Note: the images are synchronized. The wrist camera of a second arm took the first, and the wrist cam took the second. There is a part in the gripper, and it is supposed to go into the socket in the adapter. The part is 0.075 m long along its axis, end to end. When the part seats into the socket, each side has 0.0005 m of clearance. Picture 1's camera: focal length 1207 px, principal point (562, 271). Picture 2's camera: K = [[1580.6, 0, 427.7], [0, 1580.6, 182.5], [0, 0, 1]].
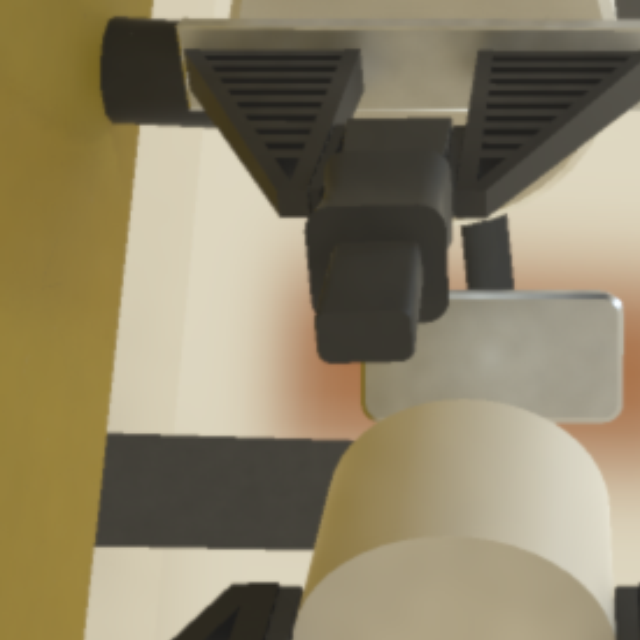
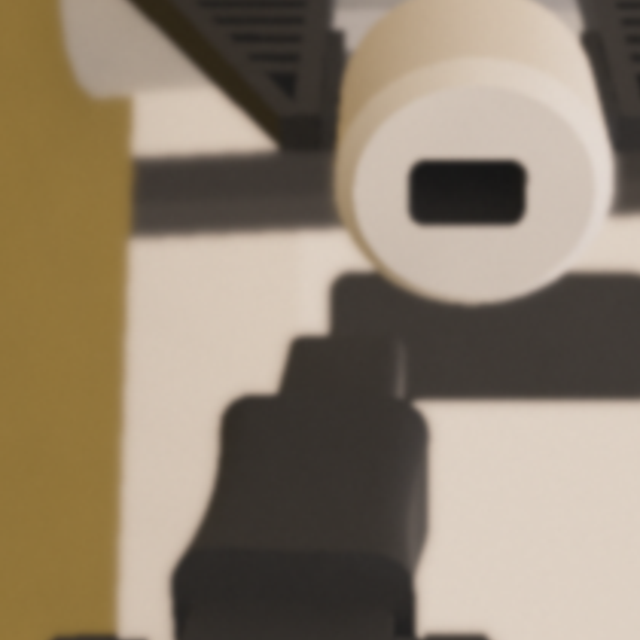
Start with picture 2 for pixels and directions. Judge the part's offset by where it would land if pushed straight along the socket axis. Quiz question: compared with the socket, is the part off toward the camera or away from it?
Away from it
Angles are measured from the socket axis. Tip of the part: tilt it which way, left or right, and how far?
3° to the left
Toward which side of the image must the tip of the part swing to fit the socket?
Left
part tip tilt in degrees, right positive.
3
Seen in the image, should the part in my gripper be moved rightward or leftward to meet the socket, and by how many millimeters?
Rightward, 13 mm
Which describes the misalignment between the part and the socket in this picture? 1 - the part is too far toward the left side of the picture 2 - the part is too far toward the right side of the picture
1
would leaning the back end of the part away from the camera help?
yes
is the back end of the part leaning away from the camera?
no
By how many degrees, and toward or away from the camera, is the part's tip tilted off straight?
5 degrees, away from the camera.
